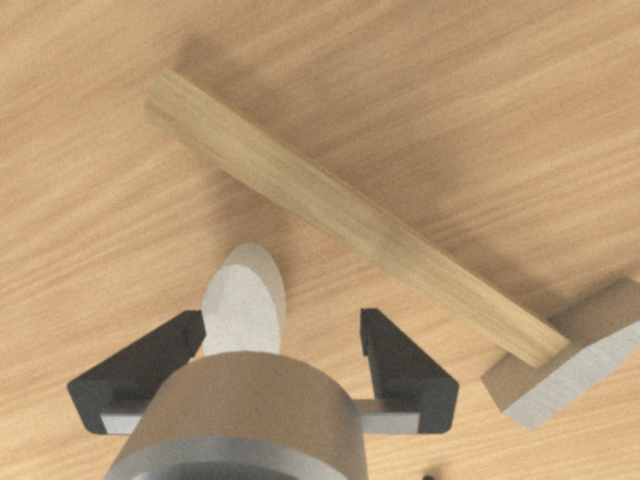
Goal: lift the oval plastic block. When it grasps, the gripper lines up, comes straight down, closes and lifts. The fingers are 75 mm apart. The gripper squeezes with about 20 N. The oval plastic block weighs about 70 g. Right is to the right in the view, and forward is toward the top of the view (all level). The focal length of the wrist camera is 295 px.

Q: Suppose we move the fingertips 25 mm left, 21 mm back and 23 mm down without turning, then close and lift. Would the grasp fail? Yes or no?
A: No

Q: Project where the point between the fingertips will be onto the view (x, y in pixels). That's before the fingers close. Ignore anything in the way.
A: [246, 326]

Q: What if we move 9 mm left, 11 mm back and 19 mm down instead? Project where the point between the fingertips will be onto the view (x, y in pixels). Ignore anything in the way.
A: [271, 316]
